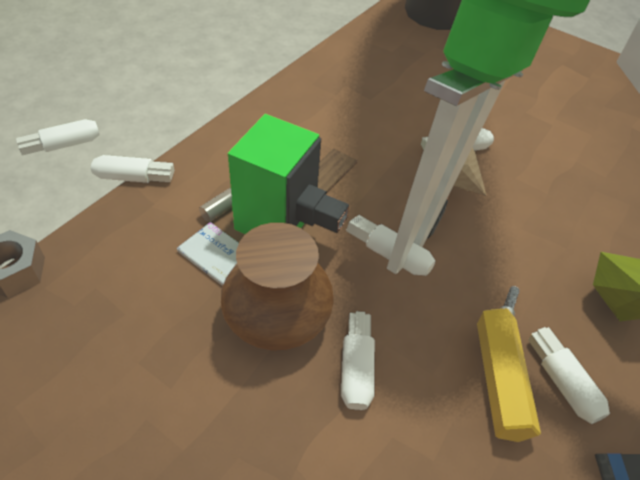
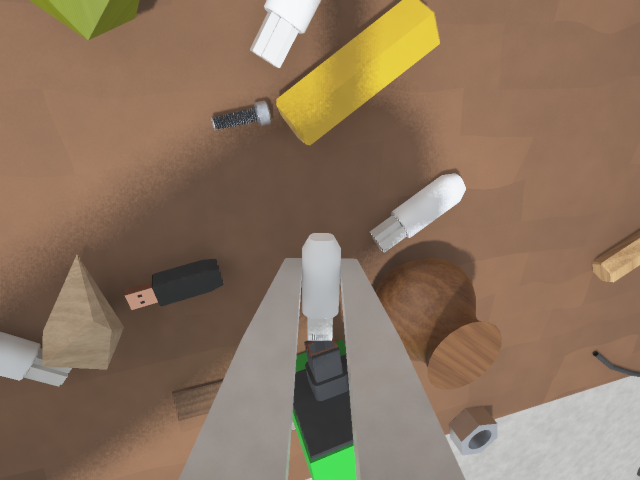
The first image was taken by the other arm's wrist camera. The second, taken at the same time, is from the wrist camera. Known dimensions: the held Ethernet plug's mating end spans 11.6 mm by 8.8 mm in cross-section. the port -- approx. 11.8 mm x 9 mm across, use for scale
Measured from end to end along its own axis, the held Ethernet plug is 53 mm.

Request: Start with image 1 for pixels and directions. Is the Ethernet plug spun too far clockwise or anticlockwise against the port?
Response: clockwise
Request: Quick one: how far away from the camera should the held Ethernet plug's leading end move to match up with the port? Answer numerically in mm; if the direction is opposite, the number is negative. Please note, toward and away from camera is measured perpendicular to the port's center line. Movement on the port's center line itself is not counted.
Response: 0.1
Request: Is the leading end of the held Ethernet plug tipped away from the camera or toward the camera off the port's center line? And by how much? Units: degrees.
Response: 6° away
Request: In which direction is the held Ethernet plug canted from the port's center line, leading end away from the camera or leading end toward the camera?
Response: Away
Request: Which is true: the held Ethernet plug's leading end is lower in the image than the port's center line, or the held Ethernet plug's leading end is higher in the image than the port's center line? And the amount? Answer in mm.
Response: 0.0 mm
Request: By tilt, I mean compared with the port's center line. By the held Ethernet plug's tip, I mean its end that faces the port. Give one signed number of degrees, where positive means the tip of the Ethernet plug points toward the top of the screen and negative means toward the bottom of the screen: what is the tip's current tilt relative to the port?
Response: 7
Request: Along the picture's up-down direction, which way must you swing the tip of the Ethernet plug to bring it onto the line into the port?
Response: Downward
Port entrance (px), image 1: (343, 219)
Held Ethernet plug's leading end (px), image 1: (352, 222)
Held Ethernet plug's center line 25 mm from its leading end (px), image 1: (388, 243)
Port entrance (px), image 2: (321, 345)
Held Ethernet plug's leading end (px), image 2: (319, 336)
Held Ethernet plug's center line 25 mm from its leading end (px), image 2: (320, 292)
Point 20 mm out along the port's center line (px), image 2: (315, 313)
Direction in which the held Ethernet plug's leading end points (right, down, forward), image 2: [-0.02, 0.88, 0.47]
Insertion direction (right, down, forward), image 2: [0.13, 0.85, 0.51]
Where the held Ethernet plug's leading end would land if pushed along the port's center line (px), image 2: (321, 345)
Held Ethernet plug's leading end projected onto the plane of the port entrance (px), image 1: (343, 219)
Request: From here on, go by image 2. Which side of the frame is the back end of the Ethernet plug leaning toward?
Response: Right
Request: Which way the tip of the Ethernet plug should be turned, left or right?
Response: It should be turned to the right.
